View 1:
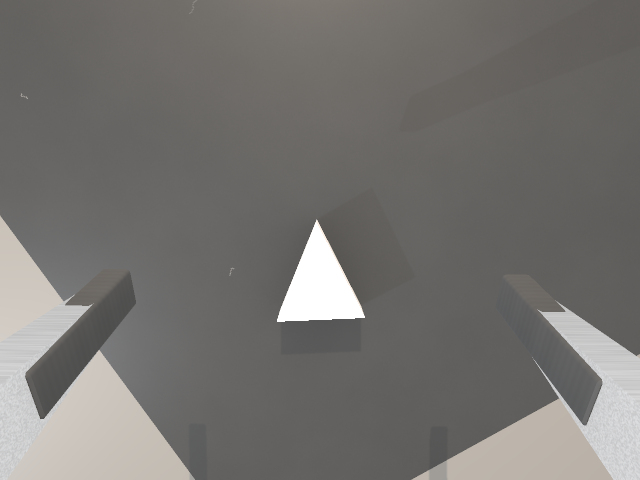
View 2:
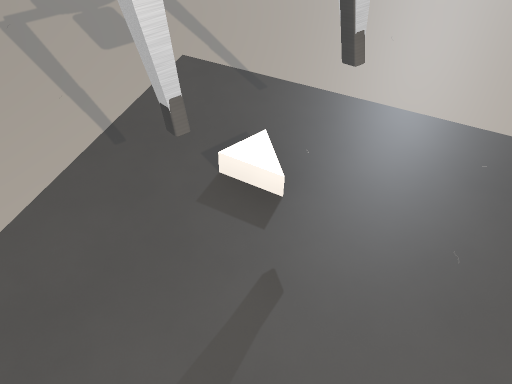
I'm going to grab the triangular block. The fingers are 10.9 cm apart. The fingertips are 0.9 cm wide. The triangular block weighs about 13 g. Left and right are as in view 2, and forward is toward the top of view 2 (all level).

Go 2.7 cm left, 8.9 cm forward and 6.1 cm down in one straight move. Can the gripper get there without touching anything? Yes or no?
Yes
